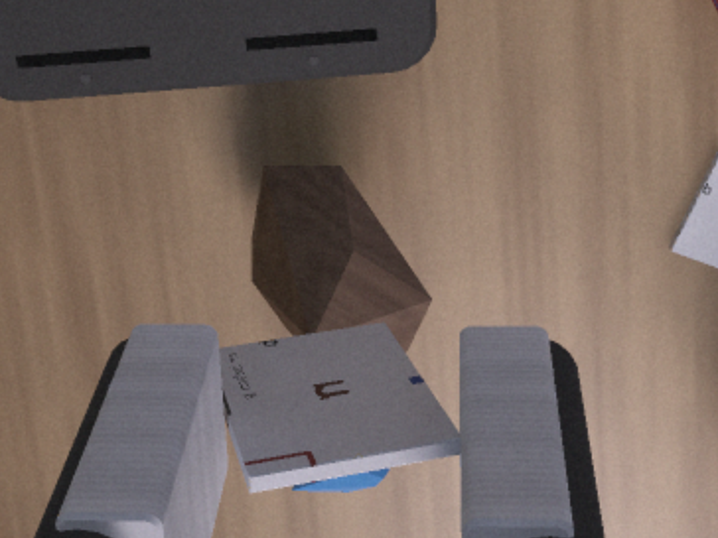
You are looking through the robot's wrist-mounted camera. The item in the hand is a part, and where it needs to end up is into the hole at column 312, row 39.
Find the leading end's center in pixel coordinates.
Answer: x=296, y=342

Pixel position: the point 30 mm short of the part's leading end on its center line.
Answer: x=353, y=456

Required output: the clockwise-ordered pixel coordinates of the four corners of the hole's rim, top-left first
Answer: x=245, y=38, x=377, y=28, x=377, y=40, x=246, y=50

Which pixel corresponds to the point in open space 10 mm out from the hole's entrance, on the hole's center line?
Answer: x=313, y=56

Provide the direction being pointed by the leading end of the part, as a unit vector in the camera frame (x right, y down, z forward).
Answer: [-0.26, -0.19, 0.95]

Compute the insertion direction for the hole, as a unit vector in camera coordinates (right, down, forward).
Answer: [-0.07, -0.29, 0.96]

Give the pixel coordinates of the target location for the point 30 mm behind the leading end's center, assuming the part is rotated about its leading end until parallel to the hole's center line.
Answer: x=300, y=483

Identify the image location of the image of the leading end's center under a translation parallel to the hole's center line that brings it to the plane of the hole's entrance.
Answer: x=289, y=126

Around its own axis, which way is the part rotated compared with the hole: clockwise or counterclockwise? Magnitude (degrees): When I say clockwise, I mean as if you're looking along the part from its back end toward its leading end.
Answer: clockwise, 1.7°

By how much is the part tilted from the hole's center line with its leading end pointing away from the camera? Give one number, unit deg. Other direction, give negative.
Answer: 4.7

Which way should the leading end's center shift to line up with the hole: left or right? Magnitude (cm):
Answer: right, 0.51 cm

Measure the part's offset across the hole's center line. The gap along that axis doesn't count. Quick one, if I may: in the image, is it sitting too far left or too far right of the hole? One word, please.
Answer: left

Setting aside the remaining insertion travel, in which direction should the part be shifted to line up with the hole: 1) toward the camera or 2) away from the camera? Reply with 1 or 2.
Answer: 1

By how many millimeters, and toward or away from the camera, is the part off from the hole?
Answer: 16.9 mm away from the camera.

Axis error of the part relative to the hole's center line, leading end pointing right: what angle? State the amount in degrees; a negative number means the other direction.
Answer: -11.5

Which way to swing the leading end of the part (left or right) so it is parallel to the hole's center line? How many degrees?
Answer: right, 11.5°

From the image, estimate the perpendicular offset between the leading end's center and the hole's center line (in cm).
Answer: 1.76 cm
